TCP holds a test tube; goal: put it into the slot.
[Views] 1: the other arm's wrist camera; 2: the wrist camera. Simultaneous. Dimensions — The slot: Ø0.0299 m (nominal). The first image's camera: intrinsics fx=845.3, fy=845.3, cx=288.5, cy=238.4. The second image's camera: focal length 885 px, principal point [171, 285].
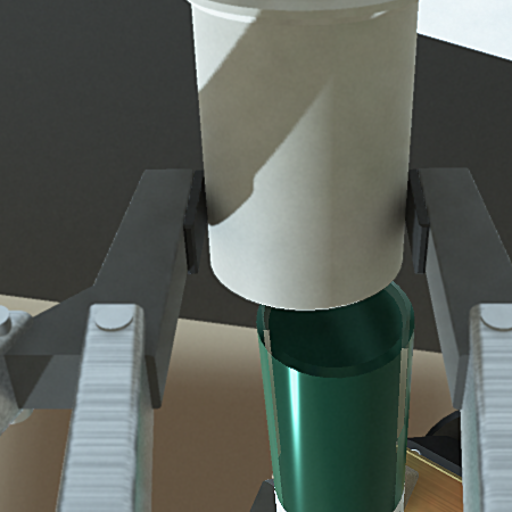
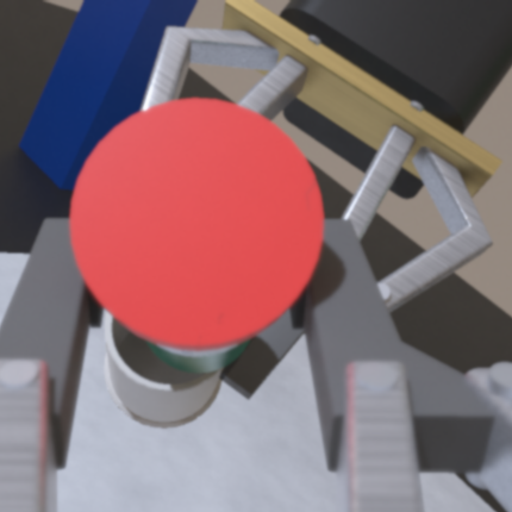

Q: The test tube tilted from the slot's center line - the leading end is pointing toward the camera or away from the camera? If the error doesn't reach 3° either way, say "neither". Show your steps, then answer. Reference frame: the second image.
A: Leading end at [197, 316]
50 mm back along its center line: [197, 282]
If it were straight, that would be at [215, 242]
The difference has a component of 41.0 px toward the camera
At about 4.95 px/mm, that's 41.0 / 4.95 = 8.3 mm
Its rear end leans asin(8.3 / 50) = 10° that way, so its leading end points away from the camera
Answer: Away

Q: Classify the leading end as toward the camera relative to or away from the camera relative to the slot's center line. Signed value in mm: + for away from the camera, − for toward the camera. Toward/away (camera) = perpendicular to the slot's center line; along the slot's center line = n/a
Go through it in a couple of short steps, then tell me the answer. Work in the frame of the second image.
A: The second image: leading end at [197, 316], slot at [170, 327]
The first image: leading end at [334, 312], slot at [306, 255]
Let g be the gap along the axis, d the offset away from the second image's camera, and s the offset to the right in the second image
s ≈ 6.2 mm
In the second image it looks 3.6 mm out along the axis: 0.27 g + 0.96 d - 0.05 s = 3.6
In the first image it looks 10.1 mm out along the axis: 0.85 g + 0.48 d + 0.23 s = 10.1
Solving: g = 9.4 mm, d = 1.4 mm
Answer: 1.4

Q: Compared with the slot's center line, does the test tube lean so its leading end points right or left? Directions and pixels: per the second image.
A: Right
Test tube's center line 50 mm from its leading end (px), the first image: [338, 476]
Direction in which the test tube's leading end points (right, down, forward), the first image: [-0.05, -0.76, -0.65]
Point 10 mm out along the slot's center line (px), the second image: [171, 315]
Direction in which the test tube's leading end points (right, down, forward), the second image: [0.03, 0.16, 0.99]
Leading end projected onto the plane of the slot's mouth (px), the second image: [195, 326]
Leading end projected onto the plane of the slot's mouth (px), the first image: [335, 267]

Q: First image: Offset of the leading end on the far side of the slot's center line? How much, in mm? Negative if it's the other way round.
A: -3.9

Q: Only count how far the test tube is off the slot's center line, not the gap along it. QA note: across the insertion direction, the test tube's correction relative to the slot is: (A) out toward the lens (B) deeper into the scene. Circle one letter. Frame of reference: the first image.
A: B
